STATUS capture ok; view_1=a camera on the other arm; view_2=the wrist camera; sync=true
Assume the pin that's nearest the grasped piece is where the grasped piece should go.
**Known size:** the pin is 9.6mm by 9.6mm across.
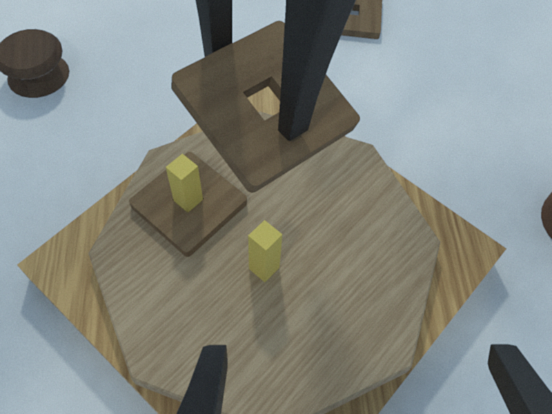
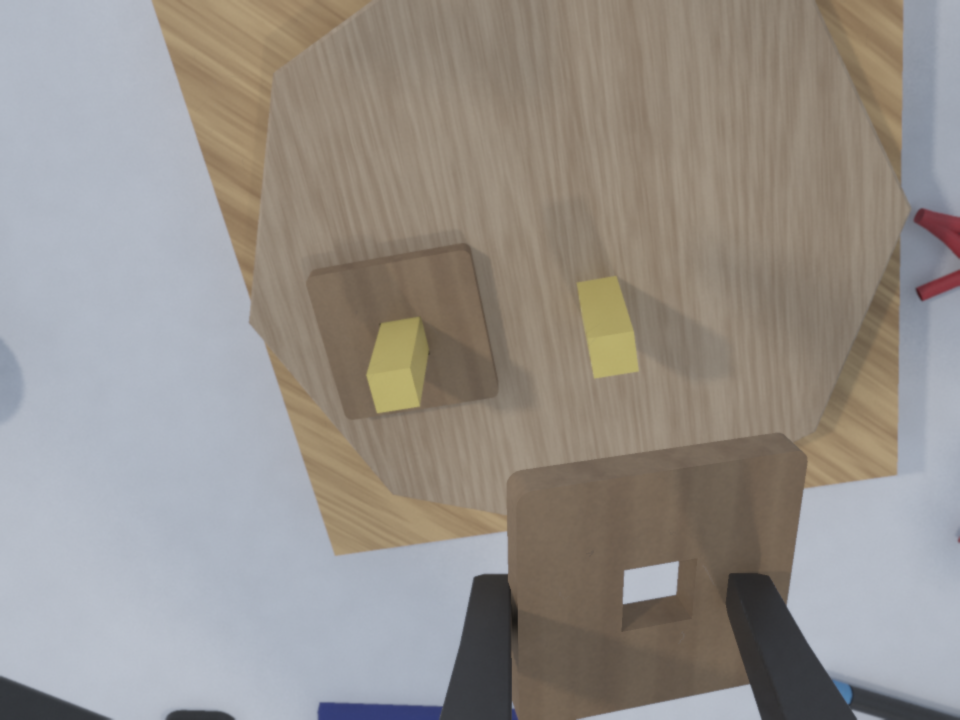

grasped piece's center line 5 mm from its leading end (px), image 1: (267, 98)
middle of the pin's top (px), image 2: (613, 355)
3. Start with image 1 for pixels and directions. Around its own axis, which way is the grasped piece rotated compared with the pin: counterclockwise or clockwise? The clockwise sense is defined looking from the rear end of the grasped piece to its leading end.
clockwise
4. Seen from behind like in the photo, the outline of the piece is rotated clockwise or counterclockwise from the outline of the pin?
clockwise
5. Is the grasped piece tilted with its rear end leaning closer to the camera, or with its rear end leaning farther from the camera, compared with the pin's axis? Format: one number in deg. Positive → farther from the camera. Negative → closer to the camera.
-10
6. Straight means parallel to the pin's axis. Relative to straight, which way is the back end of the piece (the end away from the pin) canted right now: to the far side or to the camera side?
Camera side
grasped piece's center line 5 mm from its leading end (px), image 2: (657, 593)
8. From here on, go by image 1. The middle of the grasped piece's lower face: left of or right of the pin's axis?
left
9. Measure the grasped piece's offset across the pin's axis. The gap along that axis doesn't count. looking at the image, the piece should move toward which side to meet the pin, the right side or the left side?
the right side
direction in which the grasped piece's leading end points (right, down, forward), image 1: [-0.20, 0.34, 0.92]
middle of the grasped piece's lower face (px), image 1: (264, 107)
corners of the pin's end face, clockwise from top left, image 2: (587, 338), (633, 331), (638, 371), (594, 378)
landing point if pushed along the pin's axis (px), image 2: (596, 349)
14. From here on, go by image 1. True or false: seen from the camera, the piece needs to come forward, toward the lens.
True
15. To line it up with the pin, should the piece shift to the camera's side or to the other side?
the camera's side
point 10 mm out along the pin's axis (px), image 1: (265, 222)
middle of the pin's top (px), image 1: (265, 234)
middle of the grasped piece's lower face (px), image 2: (643, 571)
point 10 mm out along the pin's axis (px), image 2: (619, 376)
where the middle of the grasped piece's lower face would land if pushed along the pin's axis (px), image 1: (262, 226)
